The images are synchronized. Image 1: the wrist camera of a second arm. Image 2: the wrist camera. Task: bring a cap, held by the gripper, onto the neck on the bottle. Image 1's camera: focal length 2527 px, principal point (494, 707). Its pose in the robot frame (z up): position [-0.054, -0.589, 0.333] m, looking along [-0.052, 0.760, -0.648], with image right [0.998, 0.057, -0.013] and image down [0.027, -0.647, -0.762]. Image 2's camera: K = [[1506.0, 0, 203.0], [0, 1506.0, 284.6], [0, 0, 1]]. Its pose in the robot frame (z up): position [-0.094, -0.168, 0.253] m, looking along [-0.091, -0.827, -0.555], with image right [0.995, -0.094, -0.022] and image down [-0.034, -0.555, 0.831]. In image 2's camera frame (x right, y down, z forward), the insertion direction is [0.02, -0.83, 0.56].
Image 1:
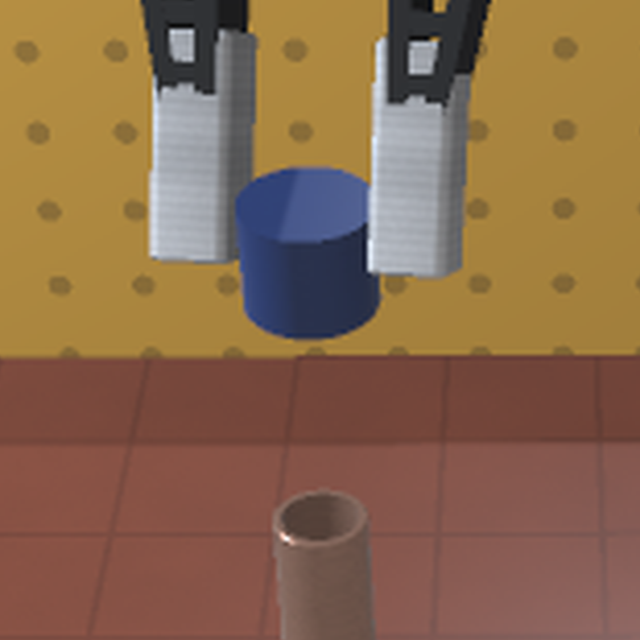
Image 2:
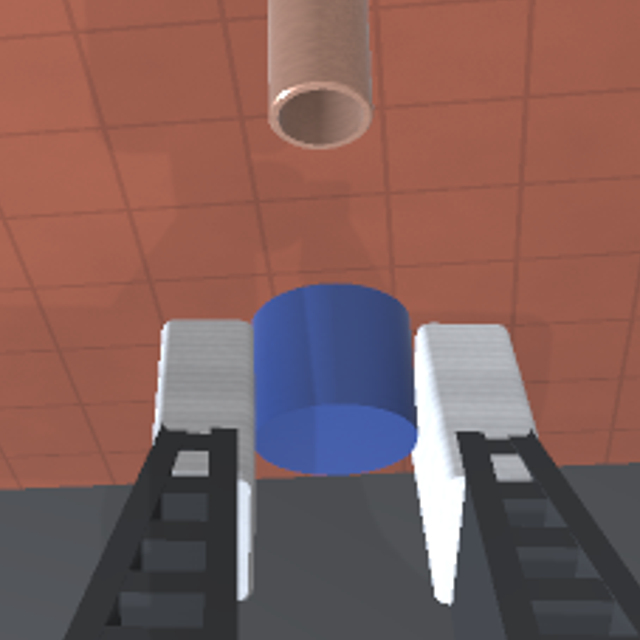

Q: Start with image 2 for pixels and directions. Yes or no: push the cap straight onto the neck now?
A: No. Tilt the cap's back end 3° closer to the camera, pivoting on its leading end. Shift the cap 3 mm farther from the camera. Then guide it straight on.
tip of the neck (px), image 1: (320, 516)
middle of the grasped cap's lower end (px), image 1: (312, 302)
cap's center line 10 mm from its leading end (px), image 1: (308, 235)
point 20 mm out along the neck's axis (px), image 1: (311, 392)
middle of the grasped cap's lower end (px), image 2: (330, 322)
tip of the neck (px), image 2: (320, 117)
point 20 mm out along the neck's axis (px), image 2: (324, 248)
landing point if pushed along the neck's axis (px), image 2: (324, 103)
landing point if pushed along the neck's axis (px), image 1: (326, 505)
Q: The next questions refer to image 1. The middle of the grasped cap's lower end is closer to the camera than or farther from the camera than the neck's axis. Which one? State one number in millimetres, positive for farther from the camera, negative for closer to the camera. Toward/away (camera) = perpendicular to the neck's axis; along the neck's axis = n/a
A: 3
